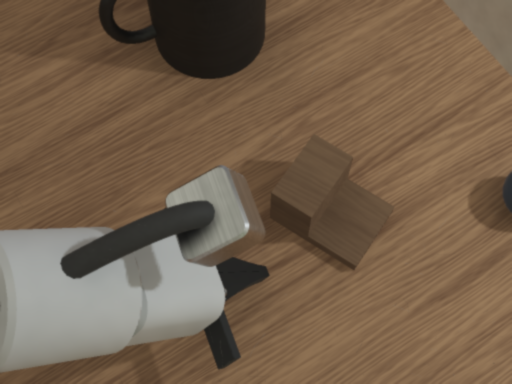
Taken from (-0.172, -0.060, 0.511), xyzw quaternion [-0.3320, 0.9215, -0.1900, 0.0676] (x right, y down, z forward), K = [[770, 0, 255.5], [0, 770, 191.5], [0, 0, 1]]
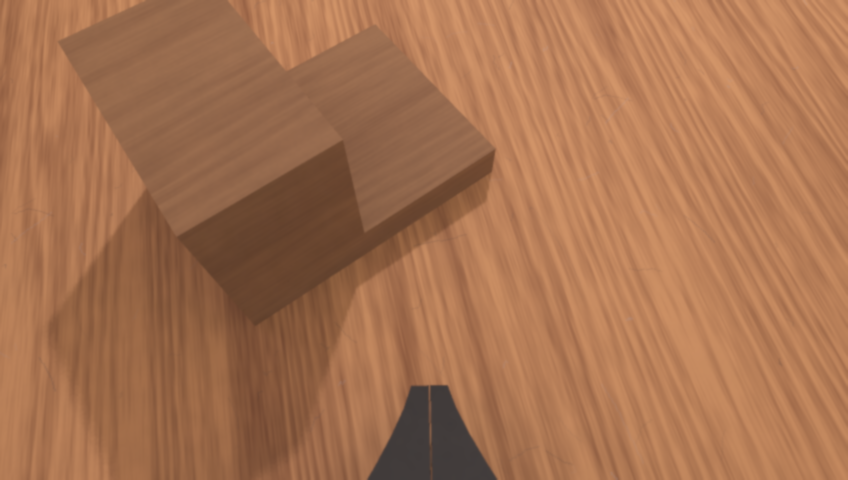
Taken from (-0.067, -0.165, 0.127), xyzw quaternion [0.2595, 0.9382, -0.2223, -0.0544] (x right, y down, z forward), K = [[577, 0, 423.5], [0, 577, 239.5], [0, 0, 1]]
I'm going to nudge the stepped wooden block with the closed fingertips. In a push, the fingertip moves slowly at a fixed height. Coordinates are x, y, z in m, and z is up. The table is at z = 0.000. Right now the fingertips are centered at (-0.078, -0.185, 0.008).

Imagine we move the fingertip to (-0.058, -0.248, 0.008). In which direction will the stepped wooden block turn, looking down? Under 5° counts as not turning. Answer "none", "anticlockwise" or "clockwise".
clockwise
